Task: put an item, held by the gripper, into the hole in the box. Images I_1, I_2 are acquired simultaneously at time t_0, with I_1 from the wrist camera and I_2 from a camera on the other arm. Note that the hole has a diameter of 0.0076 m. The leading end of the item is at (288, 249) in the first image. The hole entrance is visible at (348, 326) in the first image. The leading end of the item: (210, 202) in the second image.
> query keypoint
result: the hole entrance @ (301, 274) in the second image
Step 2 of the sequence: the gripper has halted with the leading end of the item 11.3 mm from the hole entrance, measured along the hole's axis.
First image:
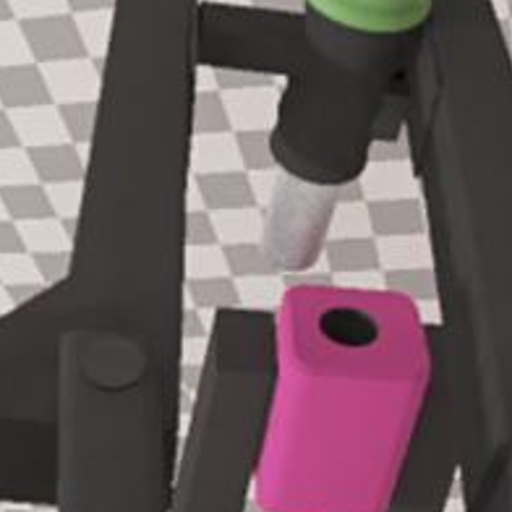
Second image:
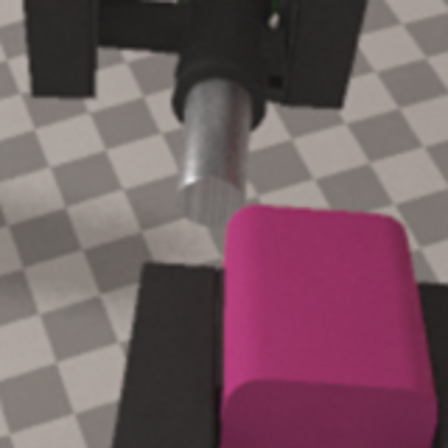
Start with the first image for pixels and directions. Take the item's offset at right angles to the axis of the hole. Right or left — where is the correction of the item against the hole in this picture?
Right
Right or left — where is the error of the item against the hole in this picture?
Left
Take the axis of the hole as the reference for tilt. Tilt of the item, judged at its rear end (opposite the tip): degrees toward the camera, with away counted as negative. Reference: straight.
10°
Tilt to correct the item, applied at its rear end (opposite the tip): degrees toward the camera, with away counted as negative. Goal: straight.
-10°
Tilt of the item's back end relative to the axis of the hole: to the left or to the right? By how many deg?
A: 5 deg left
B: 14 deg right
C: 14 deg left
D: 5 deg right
D
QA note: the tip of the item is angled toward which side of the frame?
Left
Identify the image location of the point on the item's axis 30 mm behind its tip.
(347, 50)
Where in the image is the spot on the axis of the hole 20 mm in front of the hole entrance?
(380, 192)
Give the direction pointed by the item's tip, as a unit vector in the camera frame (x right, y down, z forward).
[-0.08, 0.72, 0.69]
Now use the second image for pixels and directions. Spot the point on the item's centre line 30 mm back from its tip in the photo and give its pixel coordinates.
(225, 31)
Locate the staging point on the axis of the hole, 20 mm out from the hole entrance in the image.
(294, 167)
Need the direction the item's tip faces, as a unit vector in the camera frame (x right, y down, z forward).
[-0.14, 0.79, -0.60]
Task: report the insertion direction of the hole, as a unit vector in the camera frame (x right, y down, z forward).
[-0.10, 0.67, -0.74]
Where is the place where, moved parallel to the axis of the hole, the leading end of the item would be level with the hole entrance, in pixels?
(209, 265)
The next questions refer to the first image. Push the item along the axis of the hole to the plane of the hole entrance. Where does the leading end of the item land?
(274, 322)
